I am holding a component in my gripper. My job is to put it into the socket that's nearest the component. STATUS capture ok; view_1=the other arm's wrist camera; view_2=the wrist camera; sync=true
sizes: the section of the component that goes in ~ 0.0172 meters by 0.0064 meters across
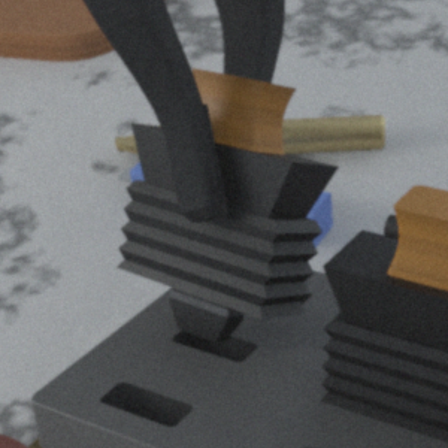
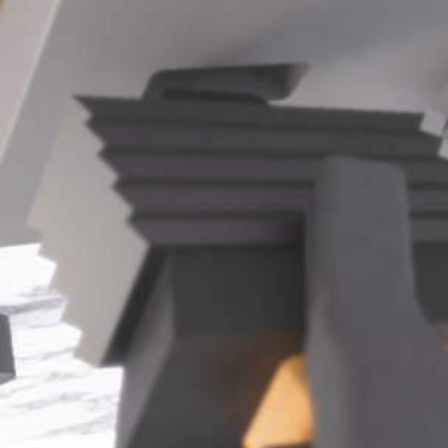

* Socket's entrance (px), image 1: (214, 342)
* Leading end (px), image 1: (202, 334)
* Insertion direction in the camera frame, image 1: [0.00, 0.78, 0.63]
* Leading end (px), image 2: (204, 105)
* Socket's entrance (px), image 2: (224, 85)
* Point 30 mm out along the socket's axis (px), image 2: (294, 330)
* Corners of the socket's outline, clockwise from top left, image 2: (154, 69), (313, 61), (288, 100), (133, 110)
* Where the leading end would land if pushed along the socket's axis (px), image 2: (200, 91)
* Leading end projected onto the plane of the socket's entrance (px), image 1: (202, 341)
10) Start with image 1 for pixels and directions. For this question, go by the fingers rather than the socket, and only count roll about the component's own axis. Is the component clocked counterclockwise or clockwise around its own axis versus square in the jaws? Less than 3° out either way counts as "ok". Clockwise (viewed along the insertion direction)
Clockwise
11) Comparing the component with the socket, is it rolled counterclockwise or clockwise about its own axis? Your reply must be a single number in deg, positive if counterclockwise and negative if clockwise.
-8
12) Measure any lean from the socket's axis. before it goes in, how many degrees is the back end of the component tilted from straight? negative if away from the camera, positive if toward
-17°
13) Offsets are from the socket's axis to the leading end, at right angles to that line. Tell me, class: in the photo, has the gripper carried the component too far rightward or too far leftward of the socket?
It has carried it too far leftward.
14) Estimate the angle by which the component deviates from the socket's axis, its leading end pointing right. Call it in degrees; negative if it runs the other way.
-12
